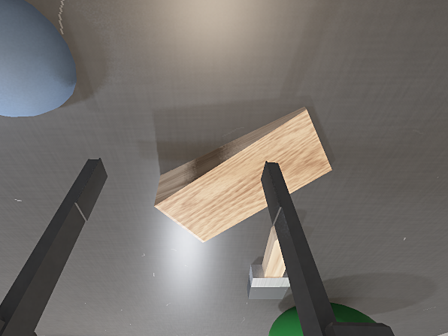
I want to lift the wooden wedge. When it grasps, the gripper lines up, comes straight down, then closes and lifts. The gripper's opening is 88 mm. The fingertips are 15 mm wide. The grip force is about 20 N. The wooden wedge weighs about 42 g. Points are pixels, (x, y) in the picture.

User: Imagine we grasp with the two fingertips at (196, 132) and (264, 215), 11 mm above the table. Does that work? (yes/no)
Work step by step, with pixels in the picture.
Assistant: Way in: clear.
The fingers overlap it by 5 mm from their tips.
Width at the pads: 52 mm
Once gripped, the pads press on it head-on.
Weight: about 42 g
Center of mass: (226, 187), 9 mm horizontally from the middle of where it's gripped
The pads can hold that.
Answer: yes
